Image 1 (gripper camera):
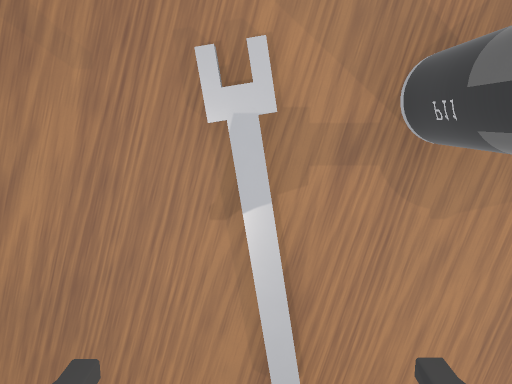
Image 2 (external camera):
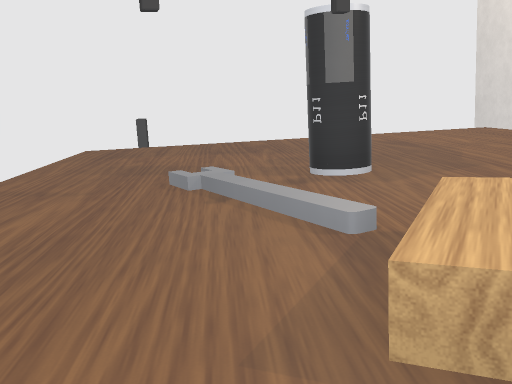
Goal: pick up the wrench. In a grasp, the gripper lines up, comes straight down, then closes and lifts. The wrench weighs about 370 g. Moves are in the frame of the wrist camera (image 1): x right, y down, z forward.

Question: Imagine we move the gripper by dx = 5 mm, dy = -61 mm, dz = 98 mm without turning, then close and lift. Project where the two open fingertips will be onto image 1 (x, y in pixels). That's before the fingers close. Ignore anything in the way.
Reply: (174, 191) and (356, 189)

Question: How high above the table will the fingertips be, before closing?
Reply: 7 mm

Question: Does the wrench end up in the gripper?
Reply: Yes
